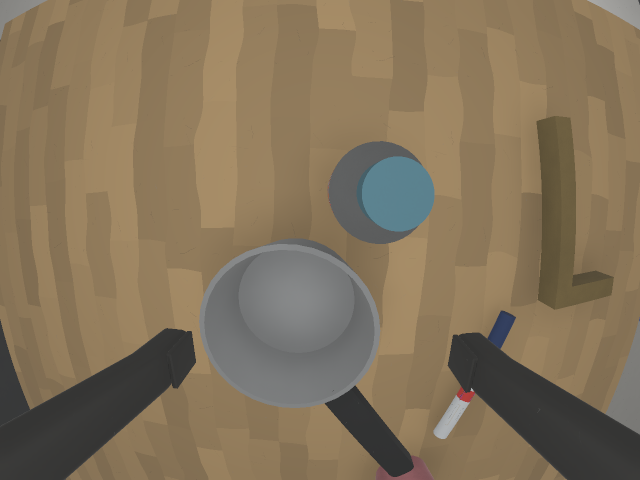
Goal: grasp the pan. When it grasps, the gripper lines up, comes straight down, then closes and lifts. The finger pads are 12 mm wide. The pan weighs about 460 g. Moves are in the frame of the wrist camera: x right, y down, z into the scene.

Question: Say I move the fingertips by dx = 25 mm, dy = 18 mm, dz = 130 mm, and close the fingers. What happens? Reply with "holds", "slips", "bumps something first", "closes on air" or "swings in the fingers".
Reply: holds

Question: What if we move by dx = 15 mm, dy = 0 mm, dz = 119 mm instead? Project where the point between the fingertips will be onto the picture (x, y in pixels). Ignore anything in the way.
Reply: [344, 293]

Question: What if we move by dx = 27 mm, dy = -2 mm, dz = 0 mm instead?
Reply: [406, 345]
